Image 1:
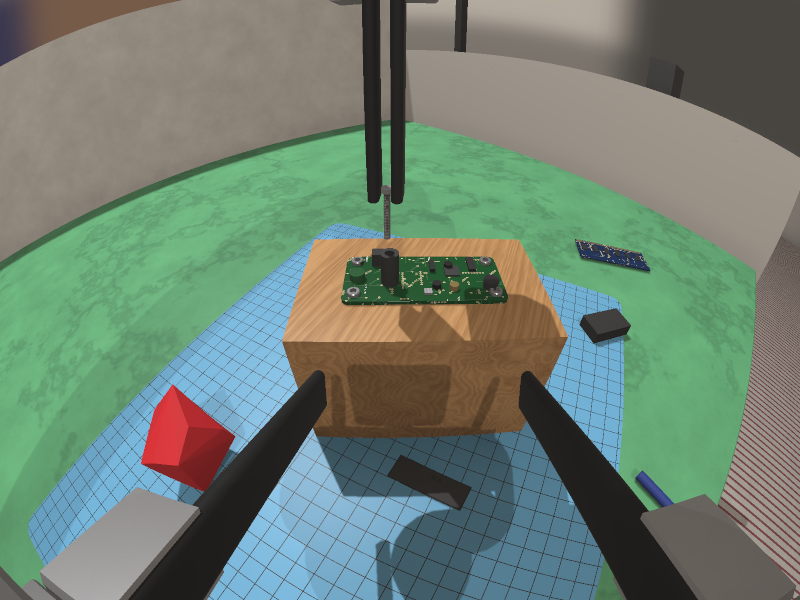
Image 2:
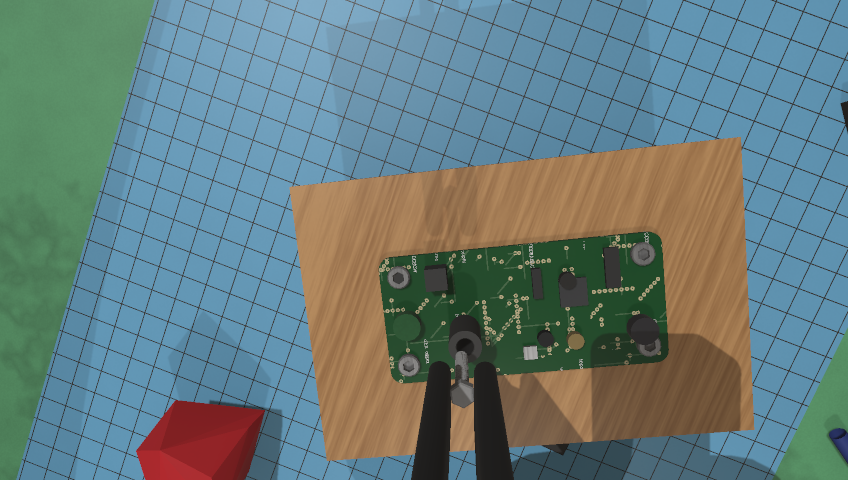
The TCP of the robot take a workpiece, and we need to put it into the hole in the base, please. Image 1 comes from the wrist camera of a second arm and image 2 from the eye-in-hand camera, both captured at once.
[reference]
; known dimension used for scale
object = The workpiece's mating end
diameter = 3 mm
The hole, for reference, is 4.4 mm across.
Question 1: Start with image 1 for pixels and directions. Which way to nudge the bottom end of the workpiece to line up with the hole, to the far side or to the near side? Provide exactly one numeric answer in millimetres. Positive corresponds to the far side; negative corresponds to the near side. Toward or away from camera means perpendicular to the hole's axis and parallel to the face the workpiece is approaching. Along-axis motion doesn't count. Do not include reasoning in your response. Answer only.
-0.1
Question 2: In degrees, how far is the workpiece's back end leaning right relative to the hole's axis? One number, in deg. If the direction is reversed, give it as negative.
0.6
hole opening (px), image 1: [389, 252]
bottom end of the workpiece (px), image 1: [387, 238]
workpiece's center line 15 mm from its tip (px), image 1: [387, 207]
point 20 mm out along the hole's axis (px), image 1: [389, 212]
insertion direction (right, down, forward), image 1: [0.00, 0.76, 0.65]
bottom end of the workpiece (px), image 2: [461, 356]
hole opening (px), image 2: [465, 347]
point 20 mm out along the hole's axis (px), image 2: [465, 375]
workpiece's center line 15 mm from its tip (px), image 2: [462, 379]
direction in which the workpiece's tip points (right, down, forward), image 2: [0.05, -0.13, 0.99]
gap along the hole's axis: 7.5 mm
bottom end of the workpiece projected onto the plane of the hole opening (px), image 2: [461, 347]
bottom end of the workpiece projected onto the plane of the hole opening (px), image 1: [387, 252]
